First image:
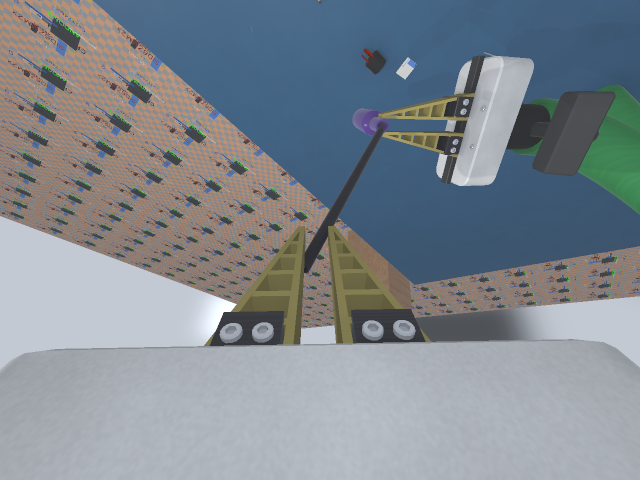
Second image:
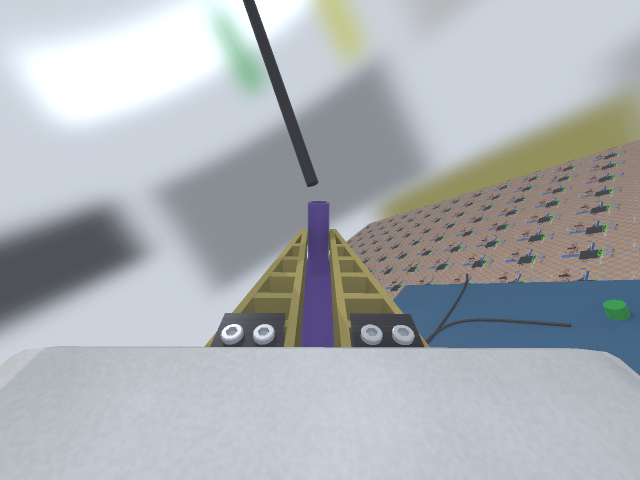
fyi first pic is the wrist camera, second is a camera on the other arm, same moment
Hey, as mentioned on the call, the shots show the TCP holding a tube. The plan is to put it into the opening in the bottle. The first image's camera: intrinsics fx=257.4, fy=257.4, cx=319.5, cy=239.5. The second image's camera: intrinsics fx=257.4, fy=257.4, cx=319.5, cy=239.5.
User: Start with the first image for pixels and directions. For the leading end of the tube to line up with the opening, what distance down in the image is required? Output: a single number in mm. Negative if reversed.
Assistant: -3.1
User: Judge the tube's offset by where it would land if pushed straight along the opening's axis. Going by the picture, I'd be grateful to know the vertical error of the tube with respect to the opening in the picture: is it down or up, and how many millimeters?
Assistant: Down, 3.1 mm
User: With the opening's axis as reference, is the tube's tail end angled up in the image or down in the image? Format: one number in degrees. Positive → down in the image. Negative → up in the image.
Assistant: 18
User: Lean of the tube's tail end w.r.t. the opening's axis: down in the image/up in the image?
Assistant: down
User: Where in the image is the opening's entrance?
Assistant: (382,126)
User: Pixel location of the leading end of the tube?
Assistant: (380,131)
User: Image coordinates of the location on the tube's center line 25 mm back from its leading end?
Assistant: (373,144)
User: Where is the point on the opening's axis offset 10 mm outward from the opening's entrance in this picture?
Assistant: (384,127)
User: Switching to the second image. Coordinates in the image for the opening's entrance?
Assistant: (318,202)
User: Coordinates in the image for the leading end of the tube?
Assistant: (312,184)
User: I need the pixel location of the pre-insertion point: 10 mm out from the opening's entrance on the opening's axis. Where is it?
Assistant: (318,183)
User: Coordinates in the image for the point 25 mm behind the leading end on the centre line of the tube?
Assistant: (298,142)
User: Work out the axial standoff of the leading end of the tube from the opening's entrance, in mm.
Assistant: 9.2
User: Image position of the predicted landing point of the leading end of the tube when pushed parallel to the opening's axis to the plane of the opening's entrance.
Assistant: (312,201)
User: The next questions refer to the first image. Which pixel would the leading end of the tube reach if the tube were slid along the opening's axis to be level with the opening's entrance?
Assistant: (378,130)
